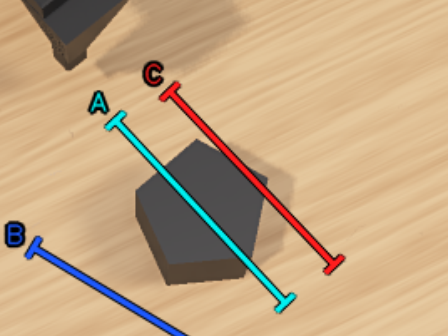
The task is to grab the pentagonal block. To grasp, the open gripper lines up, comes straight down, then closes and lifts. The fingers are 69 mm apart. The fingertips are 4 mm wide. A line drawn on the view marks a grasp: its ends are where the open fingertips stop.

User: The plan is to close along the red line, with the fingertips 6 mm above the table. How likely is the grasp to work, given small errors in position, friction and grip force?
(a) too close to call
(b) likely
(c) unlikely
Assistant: c
